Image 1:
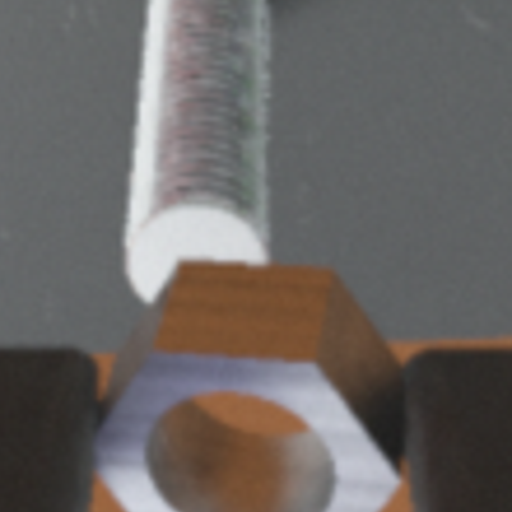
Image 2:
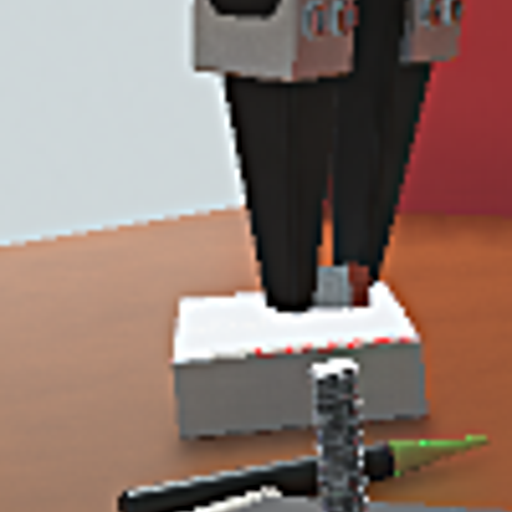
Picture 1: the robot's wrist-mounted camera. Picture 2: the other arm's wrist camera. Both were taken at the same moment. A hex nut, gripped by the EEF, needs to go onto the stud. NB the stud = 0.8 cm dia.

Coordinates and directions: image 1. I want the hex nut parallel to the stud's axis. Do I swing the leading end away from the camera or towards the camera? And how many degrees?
4° away
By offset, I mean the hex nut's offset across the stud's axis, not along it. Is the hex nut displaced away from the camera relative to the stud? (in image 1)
No
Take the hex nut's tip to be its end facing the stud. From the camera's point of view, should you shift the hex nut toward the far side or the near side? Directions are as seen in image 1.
The far side
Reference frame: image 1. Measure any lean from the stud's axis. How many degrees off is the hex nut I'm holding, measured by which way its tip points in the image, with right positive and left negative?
9°
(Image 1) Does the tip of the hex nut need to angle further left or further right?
Further left
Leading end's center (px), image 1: (263, 364)
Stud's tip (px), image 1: (197, 264)
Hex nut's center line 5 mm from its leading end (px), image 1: (246, 439)
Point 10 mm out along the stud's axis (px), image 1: (192, 387)
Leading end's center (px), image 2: (325, 309)
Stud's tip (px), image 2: (333, 366)
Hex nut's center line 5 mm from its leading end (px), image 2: (323, 278)
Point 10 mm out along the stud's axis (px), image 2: (328, 306)
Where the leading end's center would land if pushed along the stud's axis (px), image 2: (330, 371)
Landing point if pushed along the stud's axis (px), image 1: (262, 241)
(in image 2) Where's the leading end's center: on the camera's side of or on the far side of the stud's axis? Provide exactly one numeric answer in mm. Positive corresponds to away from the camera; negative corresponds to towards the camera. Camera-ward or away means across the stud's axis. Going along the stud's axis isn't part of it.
-3.8
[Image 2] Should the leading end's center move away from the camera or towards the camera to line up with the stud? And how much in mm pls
3.8 mm away
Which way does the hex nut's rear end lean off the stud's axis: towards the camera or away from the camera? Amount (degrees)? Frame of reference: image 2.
10° away
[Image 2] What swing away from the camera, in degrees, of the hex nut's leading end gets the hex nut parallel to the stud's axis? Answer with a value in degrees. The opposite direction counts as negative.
10
